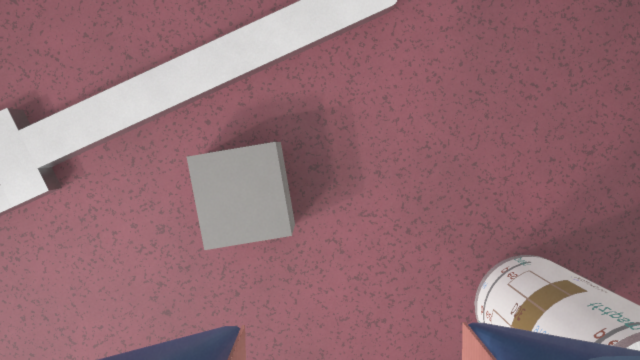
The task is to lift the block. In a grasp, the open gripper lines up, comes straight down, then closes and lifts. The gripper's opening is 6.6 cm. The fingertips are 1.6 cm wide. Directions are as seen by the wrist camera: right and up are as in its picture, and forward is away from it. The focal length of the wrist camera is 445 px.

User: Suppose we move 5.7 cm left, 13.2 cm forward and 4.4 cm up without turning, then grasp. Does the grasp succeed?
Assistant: Yes.

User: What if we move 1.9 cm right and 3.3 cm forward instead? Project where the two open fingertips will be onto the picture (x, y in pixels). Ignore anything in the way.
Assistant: (310, 317) and (484, 315)

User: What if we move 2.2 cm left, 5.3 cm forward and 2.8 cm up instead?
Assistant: (215, 237) and (370, 235)

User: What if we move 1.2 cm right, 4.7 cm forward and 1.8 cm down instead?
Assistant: (293, 350) and (453, 348)

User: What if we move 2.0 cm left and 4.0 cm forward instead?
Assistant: (211, 311) and (378, 309)

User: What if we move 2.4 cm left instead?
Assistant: (167, 350) and (384, 347)

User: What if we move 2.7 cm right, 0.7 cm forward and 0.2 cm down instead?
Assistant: (335, 348) and (540, 345)

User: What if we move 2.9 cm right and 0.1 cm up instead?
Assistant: (342, 345) and (558, 342)
